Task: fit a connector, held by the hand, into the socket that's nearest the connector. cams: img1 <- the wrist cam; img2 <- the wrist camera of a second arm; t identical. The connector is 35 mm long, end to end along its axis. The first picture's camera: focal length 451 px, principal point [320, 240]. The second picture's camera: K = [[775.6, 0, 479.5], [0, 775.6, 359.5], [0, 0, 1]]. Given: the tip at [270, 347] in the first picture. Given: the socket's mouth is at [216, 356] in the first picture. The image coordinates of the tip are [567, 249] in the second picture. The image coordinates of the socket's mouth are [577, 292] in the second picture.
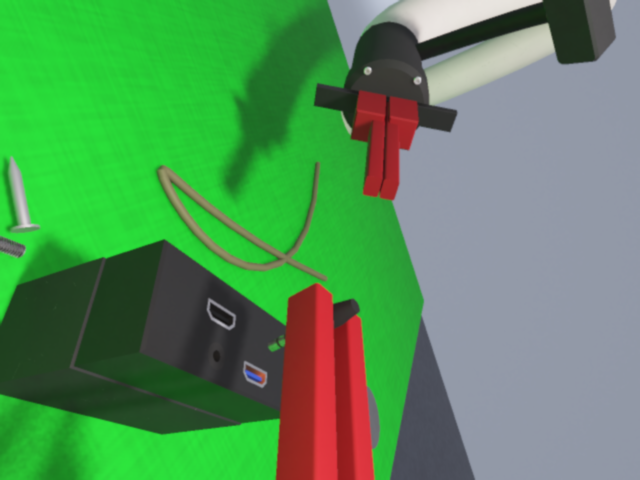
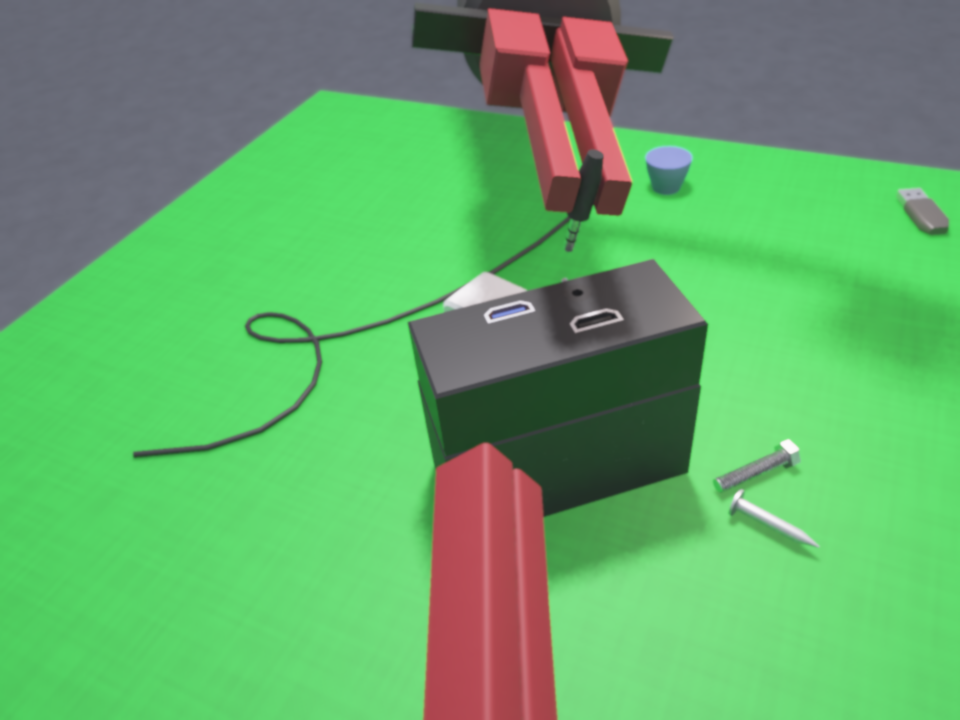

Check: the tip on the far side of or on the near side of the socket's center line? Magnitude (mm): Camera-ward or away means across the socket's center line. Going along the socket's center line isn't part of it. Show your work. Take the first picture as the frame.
The first picture: tip at [270, 347], socket at [216, 356]
The second picture: tip at [567, 249], socket at [577, 292]
Let g be the gap along the axis, d the offset away from the first picture's camera, and s the offset downward in the first picture
s ≈ 0.5 mm
In the first picture it looks 17.9 mm out along the axis: 0.8 g + 0.6 d = 17.9
In the second picture it looks 13.8 mm out along the axis: 0.79 g - 0.44 d + 0.43 s = 13.8
Solving: g = 19.4 mm, d = 4.0 mm
=> Far side, 4.0 mm
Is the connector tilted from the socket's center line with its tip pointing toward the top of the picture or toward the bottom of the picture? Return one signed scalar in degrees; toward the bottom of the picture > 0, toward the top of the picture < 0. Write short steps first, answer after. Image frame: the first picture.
Tip at [270, 347]
30 mm back along its center line: [341, 312]
If it were straight, that would be at [351, 331]
The difference has a component of 20.5 px toward the top of the picture
At about 3.24 px/mm, that's 20.5 / 3.24 = 6.3 mm
Its back end leans asin(6.3 / 30) = 12° that way, so its tip points toward the bottom of the picture
=> 12
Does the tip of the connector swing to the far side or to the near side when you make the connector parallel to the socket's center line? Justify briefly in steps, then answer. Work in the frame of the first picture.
If it were straight, the connector would be seen about 60° from end-on
It's seen about 54° from end-on
Its back end leans 60 - 54 = 6° to the near side, so its tip points to the far side
=> Near side
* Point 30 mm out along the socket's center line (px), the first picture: [291, 341]
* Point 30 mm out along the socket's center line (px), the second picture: [577, 217]
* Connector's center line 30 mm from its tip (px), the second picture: [591, 170]
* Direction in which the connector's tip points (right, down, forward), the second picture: [-0.15, 0.67, 0.73]
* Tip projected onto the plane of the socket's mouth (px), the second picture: [568, 297]
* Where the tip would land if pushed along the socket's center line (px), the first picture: [223, 356]
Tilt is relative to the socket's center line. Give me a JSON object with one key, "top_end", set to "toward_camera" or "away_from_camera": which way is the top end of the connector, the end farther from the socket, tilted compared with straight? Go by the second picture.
{"top_end": "toward_camera"}
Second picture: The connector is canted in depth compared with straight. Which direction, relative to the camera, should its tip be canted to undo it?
Toward the camera
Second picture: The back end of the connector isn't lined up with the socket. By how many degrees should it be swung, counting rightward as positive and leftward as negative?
-14°
